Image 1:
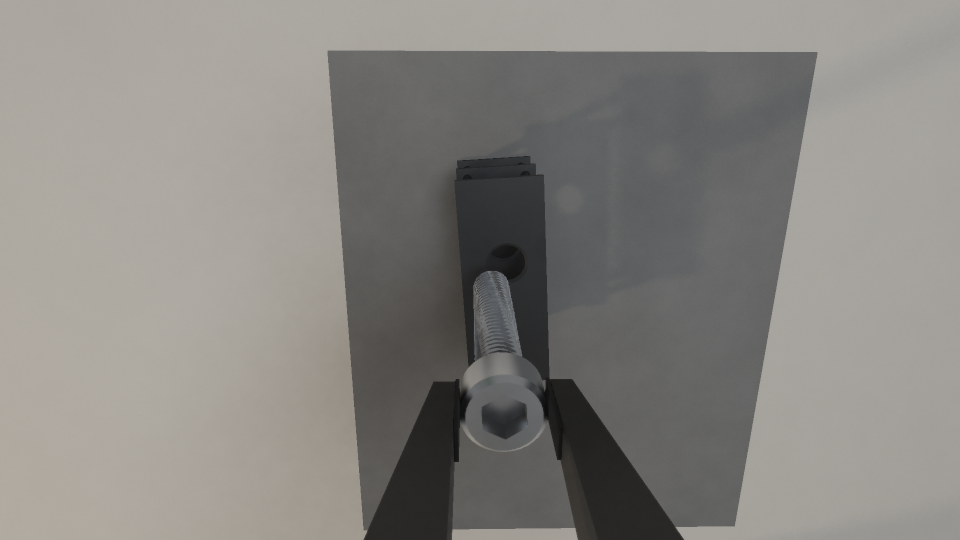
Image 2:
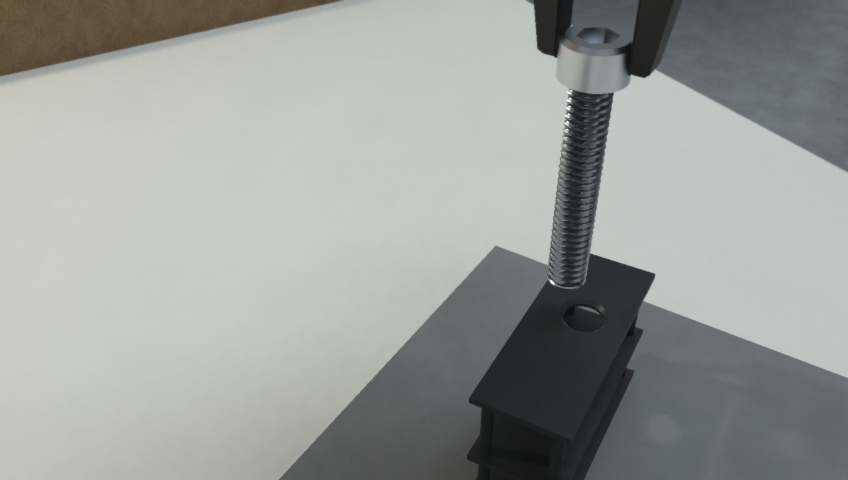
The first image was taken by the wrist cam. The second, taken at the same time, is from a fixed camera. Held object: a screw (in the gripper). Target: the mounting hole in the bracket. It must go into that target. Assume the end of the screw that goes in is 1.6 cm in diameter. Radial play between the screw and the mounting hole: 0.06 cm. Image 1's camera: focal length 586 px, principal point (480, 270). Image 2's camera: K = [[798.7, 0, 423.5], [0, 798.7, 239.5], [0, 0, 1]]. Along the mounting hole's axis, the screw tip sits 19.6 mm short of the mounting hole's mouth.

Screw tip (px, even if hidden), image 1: (491, 286)
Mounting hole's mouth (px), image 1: (507, 263)
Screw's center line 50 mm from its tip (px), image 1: (495, 334)
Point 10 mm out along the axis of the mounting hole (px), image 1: (508, 270)
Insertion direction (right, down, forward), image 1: [-0.02, -0.32, 0.95]
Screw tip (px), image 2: (566, 278)
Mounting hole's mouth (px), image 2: (583, 315)
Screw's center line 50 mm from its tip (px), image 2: (579, 174)
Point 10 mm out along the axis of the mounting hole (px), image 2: (586, 297)
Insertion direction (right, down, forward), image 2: [0.01, 0.79, 0.61]
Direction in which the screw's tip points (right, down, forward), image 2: [0.01, 0.79, 0.61]
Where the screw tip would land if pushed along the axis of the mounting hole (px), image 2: (561, 313)
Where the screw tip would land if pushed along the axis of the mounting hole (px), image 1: (489, 272)
